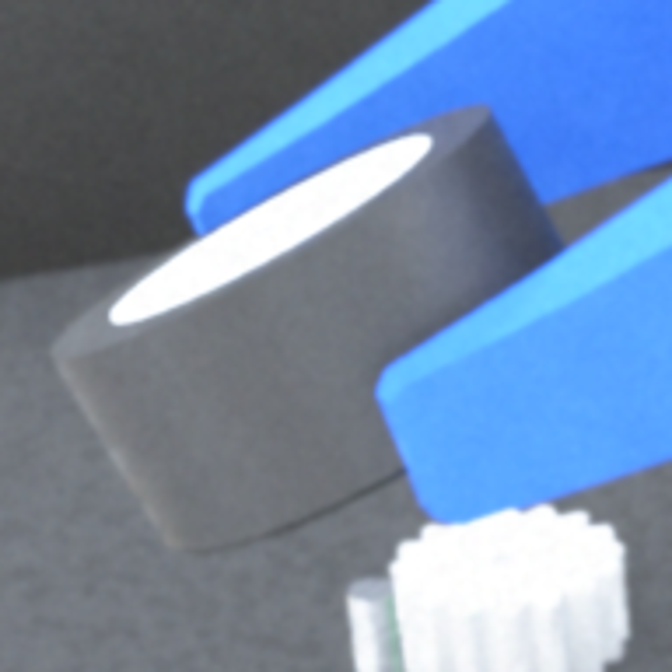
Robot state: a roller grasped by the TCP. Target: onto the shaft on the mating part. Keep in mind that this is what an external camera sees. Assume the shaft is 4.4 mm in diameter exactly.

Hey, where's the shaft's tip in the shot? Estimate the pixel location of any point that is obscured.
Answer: (371, 589)
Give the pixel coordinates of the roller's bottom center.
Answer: (381, 420)
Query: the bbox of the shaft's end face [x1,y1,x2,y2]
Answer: [347, 578, 395, 601]
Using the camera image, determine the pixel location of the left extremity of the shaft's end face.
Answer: (347, 592)
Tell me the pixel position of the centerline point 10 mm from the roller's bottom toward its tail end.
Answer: (325, 323)
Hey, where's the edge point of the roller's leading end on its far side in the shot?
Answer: (384, 361)
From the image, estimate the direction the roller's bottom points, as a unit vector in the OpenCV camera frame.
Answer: [0.47, 0.85, 0.25]
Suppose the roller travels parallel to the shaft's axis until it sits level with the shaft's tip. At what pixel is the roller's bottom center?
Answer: (401, 582)
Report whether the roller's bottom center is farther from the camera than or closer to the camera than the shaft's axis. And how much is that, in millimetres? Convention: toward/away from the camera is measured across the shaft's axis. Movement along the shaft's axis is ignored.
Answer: 0.8 mm farther
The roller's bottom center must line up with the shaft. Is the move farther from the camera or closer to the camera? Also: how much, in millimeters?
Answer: 0.8 mm closer
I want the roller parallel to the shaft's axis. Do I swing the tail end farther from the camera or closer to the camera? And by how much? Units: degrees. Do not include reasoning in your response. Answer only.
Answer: 9° closer
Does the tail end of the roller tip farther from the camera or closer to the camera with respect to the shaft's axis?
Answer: farther
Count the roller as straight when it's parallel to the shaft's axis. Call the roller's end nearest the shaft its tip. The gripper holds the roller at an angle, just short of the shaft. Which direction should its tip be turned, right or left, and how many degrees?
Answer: Left, 22 degrees
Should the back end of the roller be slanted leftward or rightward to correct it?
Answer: It should be slanted rightward.
